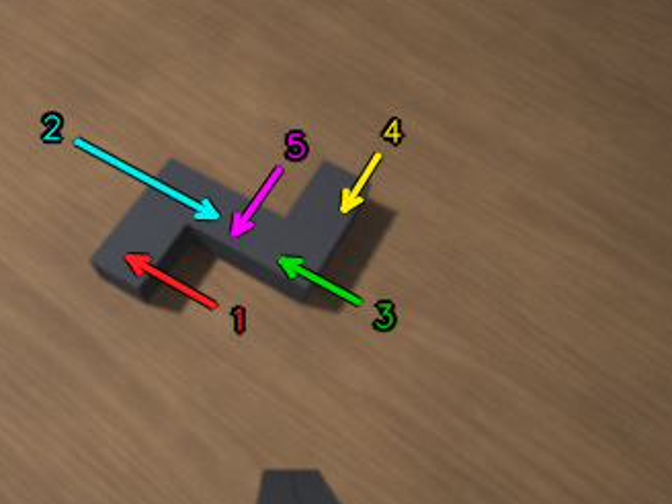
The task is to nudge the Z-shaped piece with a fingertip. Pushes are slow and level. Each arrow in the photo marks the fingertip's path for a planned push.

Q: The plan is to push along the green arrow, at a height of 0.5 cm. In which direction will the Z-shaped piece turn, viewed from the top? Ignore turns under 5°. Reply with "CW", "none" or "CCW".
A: none

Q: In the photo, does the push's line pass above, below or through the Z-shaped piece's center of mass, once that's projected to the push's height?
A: Through it

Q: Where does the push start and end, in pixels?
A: From [358, 301] to [282, 260]
